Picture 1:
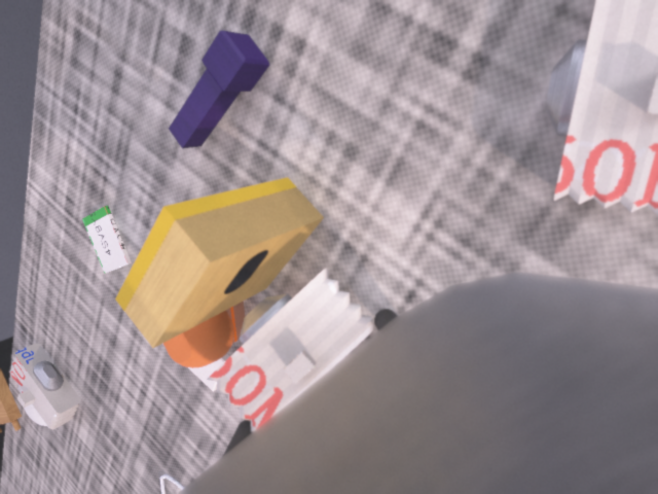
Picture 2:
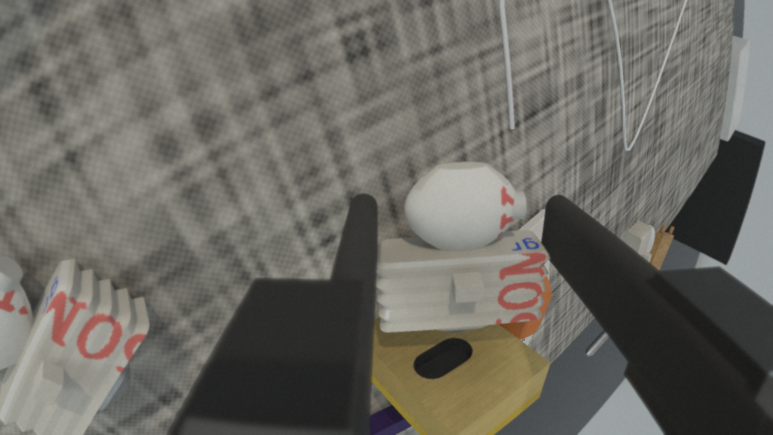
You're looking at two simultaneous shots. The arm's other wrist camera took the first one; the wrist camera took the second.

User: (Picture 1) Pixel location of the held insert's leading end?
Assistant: (256, 307)
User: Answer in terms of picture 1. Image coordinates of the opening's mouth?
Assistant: (246, 272)
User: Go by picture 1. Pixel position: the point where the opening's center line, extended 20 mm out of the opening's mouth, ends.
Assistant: (283, 317)
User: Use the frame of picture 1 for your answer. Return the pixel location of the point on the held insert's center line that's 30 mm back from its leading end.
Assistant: (315, 373)
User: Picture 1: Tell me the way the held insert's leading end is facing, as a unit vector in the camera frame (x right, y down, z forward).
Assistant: [-0.68, -0.73, 0.10]
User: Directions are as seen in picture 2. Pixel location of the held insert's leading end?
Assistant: (460, 327)
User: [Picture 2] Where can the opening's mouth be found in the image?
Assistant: (443, 357)
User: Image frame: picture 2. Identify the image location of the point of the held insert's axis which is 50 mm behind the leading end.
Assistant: (462, 190)
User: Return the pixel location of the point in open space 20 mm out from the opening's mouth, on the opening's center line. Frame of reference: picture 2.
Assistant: (445, 316)
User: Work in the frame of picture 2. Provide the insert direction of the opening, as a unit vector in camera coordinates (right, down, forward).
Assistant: [0.05, 0.87, 0.50]
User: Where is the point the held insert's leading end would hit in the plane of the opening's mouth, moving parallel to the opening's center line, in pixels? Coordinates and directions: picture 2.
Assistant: (458, 347)
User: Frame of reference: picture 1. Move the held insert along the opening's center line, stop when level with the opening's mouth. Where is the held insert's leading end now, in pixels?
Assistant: (237, 284)
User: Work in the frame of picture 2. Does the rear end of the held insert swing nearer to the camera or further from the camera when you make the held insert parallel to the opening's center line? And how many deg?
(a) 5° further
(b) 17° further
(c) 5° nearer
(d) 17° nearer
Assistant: c
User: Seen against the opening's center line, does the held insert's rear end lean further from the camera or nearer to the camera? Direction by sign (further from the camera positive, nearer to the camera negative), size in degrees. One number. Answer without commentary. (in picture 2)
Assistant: 5
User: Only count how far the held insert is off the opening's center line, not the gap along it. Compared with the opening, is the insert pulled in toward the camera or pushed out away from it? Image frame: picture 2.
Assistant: Pushed out
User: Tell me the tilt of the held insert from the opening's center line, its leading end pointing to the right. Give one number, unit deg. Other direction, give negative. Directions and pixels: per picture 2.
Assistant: 2
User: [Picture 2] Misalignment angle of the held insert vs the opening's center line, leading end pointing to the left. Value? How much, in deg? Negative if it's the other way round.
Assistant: -2
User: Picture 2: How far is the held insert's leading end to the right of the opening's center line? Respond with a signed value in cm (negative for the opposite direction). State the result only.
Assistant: 0.50
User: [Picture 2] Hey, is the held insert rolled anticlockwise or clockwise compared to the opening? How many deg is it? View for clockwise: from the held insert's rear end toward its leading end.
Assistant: clockwise, 35°
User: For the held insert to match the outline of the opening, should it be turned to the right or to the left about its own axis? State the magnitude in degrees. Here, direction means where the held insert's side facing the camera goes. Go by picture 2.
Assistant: right, 35°
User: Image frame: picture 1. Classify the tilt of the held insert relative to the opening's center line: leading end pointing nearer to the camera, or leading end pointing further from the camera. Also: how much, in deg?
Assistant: nearer, 5°
